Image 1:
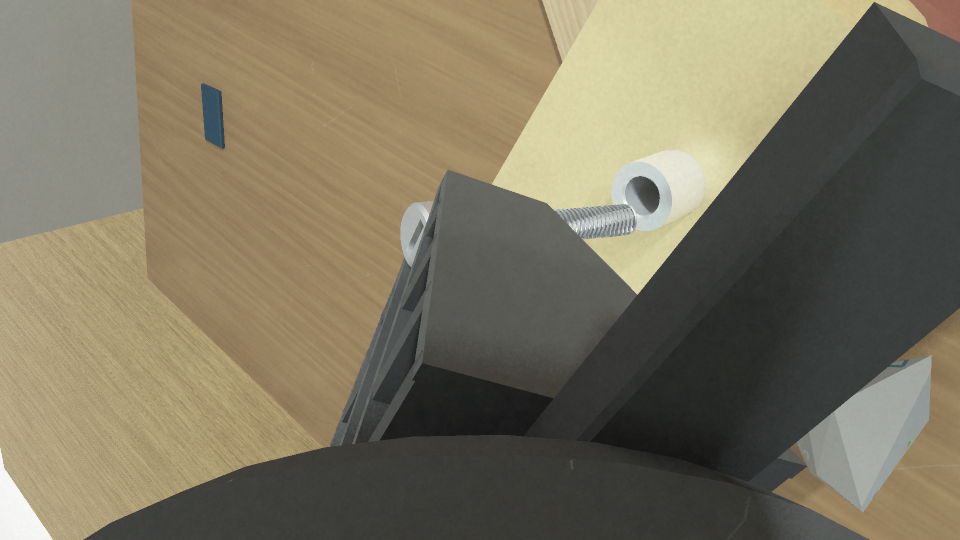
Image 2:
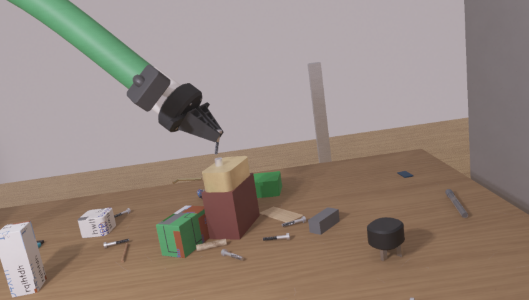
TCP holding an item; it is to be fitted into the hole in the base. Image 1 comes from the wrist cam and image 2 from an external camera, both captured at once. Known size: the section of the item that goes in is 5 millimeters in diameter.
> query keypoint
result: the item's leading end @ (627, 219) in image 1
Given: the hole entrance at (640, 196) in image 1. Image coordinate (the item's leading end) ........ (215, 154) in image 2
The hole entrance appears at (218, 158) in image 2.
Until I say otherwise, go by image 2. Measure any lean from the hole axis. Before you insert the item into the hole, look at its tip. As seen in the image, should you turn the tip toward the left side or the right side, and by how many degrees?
The right side, 16 degrees
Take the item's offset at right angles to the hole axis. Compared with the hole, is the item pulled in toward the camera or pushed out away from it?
Pushed out
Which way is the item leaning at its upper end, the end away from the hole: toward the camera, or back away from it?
Toward the camera
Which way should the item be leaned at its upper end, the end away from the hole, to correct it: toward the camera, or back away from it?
Back away from it
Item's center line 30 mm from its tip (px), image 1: (460, 234)
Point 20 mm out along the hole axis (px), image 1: (564, 227)
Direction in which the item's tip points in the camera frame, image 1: [0.85, -0.10, 0.51]
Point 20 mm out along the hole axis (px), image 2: (216, 145)
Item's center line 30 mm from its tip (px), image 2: (218, 134)
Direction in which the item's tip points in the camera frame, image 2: [-0.15, 0.95, 0.26]
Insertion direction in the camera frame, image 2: [0.14, 0.96, 0.22]
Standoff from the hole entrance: 7 mm
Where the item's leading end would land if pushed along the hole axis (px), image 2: (216, 158)
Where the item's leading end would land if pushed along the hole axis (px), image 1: (652, 208)
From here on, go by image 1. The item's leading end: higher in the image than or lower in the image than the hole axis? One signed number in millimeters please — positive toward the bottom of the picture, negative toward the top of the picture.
3
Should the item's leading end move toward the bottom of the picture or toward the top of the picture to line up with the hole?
Up
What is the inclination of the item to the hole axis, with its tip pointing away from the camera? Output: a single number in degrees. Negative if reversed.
-10
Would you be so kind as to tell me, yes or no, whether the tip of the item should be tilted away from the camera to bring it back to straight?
Yes
